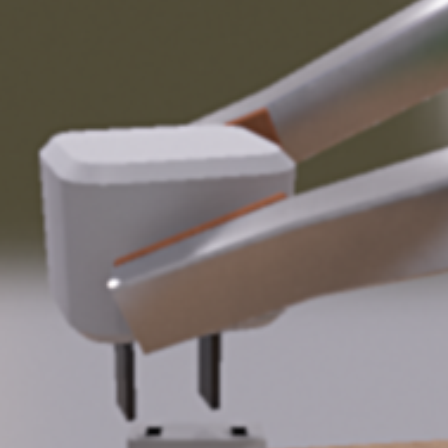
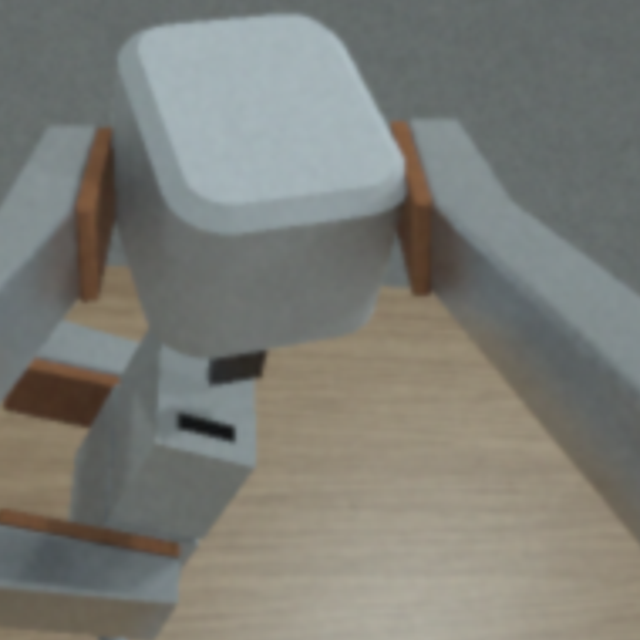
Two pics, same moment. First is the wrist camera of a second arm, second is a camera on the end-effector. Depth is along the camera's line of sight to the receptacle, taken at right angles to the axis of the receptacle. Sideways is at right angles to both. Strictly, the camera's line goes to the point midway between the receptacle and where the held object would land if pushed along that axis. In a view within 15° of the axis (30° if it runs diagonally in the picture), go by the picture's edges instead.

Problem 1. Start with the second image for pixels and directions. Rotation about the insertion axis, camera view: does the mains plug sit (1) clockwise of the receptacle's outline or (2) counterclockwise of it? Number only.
2
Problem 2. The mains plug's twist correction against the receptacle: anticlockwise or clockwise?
The twist correction is clockwise.
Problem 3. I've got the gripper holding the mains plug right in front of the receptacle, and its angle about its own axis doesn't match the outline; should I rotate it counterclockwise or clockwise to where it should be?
Rotate it 17° clockwise.
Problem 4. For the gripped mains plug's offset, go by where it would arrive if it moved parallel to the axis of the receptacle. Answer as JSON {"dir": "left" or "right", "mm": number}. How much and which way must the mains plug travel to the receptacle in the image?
{"dir": "right", "mm": 1.9}
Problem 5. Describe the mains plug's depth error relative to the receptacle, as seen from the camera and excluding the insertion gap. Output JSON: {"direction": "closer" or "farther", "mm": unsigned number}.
{"direction": "farther", "mm": 3.8}
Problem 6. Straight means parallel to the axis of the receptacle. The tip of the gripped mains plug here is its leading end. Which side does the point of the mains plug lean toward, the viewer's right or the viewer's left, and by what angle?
The viewer's right, 14°
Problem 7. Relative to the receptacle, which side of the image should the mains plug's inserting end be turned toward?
Left
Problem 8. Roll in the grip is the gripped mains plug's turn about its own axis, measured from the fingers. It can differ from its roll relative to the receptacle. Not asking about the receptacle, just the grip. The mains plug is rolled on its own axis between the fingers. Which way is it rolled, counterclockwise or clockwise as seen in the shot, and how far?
Counterclockwise, 17°
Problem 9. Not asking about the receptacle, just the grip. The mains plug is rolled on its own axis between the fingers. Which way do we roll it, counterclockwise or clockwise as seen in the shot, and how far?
Clockwise, 17°
